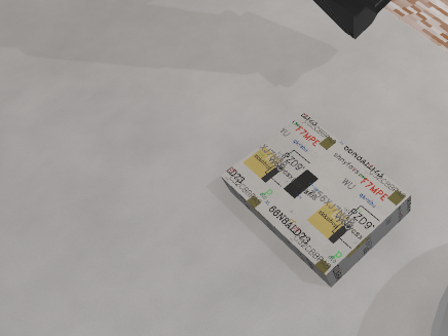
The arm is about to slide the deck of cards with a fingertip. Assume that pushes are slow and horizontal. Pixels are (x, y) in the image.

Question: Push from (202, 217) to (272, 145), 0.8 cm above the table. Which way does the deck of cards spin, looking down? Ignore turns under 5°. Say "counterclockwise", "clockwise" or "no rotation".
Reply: clockwise
